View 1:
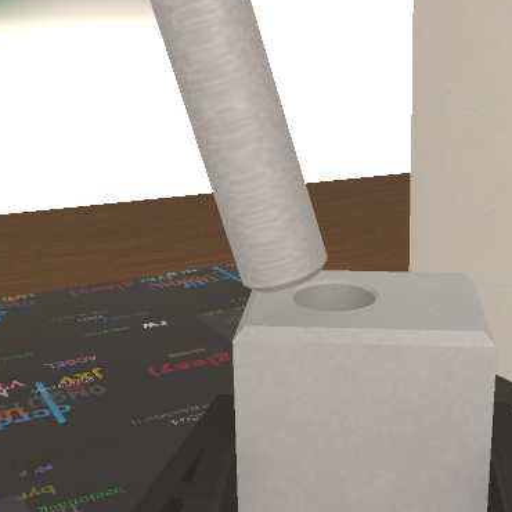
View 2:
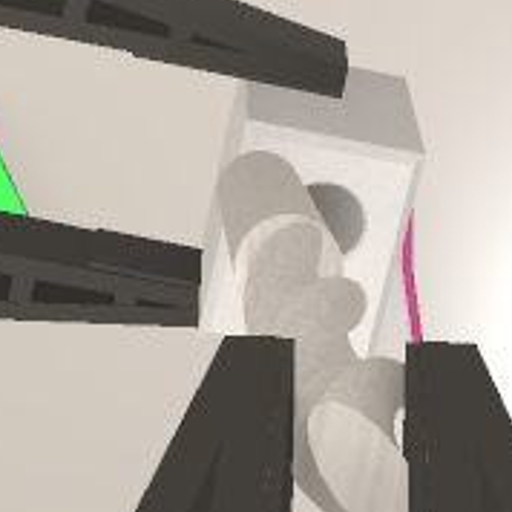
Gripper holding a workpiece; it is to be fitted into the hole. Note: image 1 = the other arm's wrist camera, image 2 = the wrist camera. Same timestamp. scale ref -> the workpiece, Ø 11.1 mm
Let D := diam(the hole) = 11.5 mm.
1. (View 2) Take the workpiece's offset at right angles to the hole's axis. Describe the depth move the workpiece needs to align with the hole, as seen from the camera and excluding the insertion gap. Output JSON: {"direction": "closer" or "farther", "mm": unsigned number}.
{"direction": "farther", "mm": 8.0}
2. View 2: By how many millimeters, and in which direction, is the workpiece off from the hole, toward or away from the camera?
8.0 mm toward the camera
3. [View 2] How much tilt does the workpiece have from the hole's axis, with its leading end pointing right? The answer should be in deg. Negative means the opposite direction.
-4
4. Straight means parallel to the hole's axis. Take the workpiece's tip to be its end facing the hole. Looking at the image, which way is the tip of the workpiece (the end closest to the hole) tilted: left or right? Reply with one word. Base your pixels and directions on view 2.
left
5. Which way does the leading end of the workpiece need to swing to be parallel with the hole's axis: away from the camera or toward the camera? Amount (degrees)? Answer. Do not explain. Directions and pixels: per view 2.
15 deg toward
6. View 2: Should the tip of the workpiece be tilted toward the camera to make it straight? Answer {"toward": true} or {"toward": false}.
{"toward": true}
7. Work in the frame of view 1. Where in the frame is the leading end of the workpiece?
[287, 277]
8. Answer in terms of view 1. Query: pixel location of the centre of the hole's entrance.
[333, 294]
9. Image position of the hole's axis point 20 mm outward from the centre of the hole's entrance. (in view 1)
[334, 152]
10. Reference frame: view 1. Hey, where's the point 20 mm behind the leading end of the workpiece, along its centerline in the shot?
[239, 125]
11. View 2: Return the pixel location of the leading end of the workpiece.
[258, 191]
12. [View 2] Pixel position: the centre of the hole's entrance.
[322, 223]
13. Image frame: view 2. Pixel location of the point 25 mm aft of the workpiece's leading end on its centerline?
[271, 223]
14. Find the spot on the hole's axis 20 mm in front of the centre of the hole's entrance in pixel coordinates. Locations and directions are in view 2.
[330, 293]
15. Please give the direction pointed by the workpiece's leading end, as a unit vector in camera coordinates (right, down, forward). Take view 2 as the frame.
[-0.04, 0.00, 1.00]
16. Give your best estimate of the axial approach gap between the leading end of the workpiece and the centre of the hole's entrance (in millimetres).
6.0
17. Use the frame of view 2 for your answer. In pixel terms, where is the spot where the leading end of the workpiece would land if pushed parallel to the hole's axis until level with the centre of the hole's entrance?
[258, 173]
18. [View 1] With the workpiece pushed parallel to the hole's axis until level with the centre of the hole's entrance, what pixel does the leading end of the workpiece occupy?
[287, 321]
